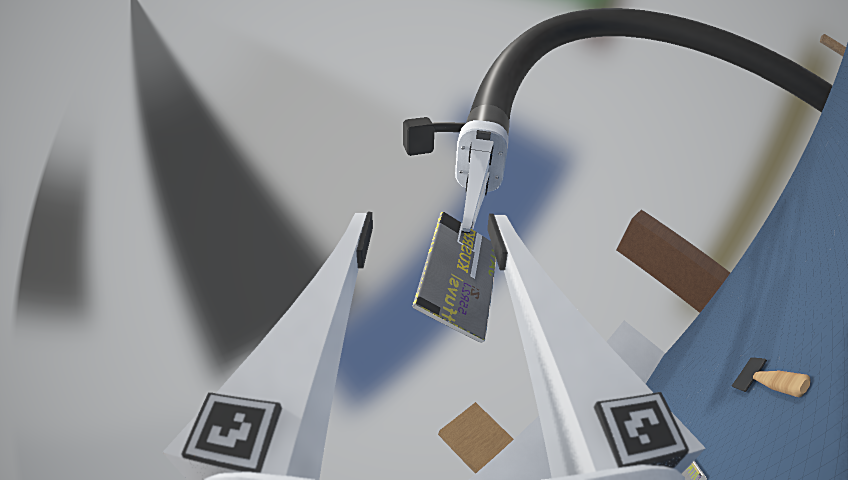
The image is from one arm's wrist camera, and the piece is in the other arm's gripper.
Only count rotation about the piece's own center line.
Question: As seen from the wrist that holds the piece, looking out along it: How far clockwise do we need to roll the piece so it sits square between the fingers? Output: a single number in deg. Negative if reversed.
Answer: 30.3
